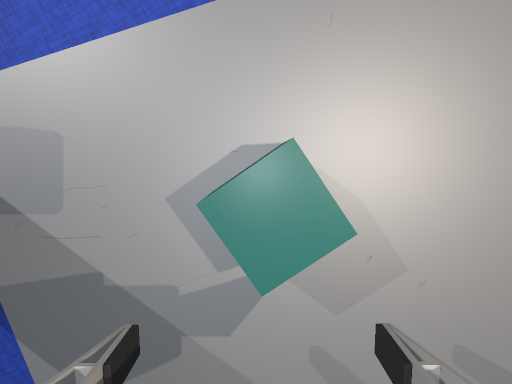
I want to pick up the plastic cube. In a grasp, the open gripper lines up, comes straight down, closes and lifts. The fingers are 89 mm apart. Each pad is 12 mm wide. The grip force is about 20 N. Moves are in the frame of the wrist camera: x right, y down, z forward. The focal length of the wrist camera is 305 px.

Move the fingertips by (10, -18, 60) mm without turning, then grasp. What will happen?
It slips out as the fingers close.

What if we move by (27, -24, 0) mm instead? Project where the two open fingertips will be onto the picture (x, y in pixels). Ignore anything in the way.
(210, 275) and (444, 274)
